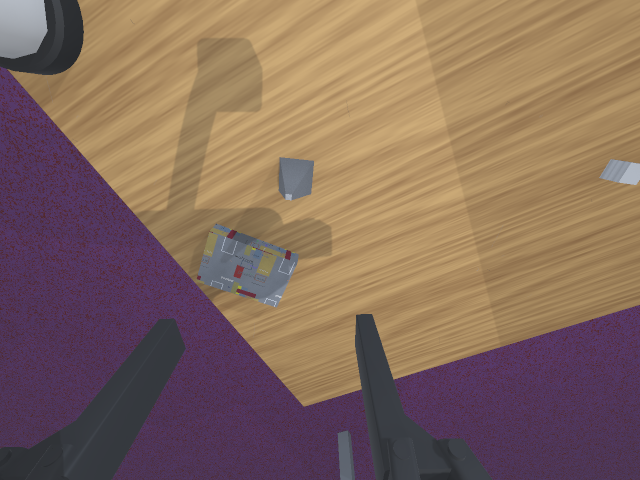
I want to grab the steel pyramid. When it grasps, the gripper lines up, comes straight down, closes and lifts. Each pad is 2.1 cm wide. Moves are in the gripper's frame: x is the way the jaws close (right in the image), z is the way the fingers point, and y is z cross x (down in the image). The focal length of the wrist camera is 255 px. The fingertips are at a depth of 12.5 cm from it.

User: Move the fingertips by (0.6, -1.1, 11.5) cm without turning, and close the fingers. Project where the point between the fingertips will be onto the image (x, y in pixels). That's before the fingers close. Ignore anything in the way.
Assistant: (296, 221)

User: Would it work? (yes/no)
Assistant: no

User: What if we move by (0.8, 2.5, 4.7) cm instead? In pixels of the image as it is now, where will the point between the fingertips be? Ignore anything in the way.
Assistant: (295, 305)

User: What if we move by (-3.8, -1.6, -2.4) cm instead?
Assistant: (151, 352)
